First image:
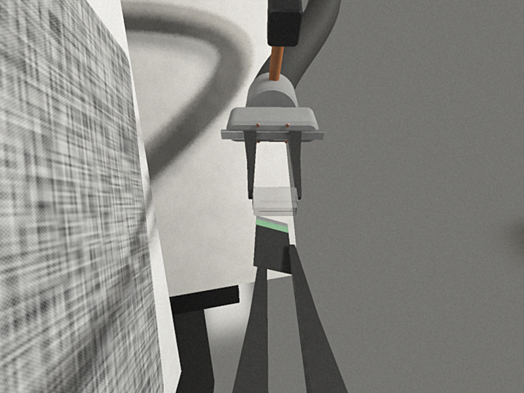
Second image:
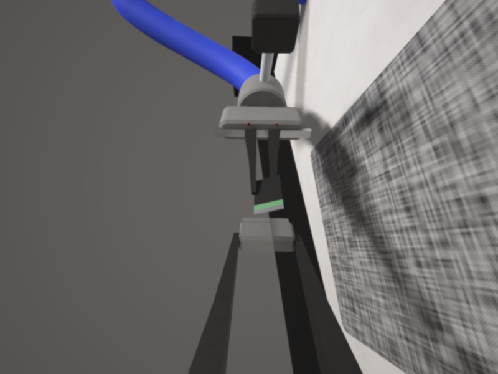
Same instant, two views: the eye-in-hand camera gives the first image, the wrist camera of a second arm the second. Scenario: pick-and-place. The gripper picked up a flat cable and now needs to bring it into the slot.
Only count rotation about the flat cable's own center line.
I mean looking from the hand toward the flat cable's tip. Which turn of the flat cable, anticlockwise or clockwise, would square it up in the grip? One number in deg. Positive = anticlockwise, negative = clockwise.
19
